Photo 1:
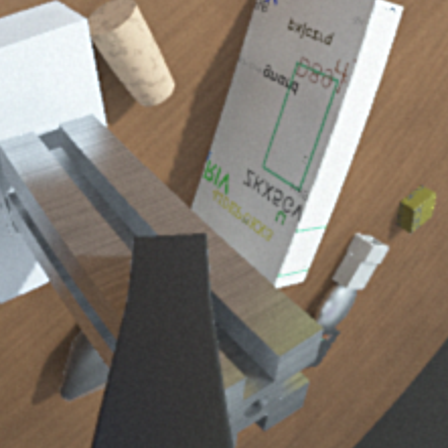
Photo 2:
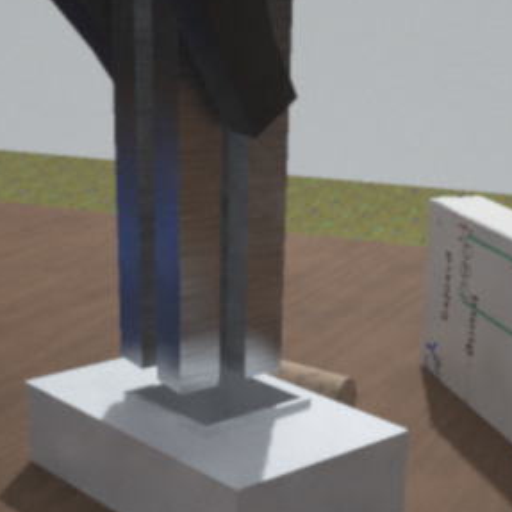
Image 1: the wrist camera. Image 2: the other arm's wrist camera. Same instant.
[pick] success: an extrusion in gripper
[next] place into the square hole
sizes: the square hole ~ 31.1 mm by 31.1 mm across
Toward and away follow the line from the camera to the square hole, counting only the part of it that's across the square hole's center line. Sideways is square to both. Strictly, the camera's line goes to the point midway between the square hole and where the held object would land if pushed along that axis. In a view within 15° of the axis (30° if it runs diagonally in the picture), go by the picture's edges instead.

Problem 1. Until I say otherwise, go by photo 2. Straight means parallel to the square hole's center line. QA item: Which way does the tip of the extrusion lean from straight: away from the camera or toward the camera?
The tip leans 3° away from the camera.
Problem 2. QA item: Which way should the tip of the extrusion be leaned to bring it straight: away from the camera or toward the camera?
The tip should be leaned 3° toward the camera.
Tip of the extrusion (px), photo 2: (199, 362)
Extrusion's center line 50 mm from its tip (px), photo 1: (134, 273)
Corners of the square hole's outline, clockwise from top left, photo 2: (132, 391), (226, 367), (302, 397), (206, 426)
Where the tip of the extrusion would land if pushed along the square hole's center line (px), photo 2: (200, 387)
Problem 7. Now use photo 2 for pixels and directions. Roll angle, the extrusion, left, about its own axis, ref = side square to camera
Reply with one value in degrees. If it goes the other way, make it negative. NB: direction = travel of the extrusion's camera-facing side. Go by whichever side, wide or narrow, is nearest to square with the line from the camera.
-32
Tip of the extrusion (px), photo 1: (51, 168)
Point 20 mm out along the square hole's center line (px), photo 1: (74, 209)
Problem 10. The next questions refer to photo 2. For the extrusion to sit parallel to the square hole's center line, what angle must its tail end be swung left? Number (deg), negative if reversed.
+1
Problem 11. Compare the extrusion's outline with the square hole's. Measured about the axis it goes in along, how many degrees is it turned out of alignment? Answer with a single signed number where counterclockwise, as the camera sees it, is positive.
-5 degrees
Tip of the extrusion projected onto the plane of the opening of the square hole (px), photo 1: (42, 158)
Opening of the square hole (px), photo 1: (47, 177)
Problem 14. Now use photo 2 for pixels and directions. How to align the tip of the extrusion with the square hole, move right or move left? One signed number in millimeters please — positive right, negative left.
+4
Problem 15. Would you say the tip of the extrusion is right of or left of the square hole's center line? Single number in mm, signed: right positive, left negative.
-4
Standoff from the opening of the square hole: 7 mm
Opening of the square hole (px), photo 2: (217, 394)
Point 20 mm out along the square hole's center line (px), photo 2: (216, 319)
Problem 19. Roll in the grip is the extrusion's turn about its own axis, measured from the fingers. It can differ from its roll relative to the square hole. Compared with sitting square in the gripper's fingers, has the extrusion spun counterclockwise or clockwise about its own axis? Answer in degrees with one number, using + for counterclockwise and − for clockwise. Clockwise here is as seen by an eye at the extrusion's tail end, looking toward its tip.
-5
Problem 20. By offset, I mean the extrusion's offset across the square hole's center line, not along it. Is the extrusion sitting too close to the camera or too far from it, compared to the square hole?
Too far
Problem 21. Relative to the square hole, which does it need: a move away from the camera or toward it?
toward
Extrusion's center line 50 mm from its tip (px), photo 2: (200, 170)
